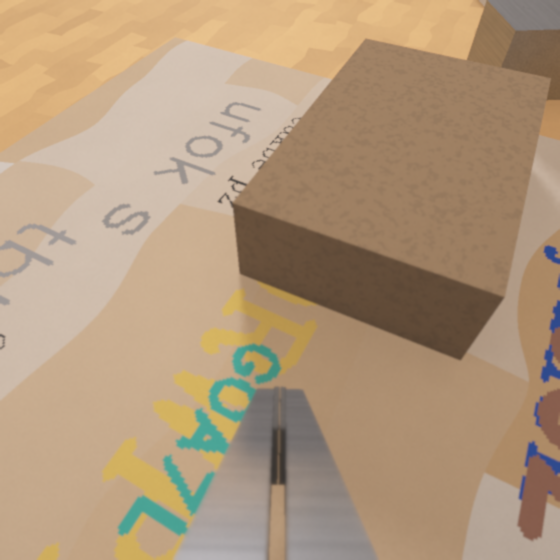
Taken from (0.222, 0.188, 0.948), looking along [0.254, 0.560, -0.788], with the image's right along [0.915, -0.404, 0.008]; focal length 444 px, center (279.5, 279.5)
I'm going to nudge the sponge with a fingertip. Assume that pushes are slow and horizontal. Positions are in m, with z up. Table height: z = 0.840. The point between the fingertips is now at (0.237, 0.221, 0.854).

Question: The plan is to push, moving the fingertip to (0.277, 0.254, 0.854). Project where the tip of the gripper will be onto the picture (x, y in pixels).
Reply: (362, 254)

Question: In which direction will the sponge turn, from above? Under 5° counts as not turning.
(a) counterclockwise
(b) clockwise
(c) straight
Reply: c

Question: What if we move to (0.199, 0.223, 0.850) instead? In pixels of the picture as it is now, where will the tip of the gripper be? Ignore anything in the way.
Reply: (105, 486)

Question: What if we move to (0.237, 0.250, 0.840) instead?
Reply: (238, 340)
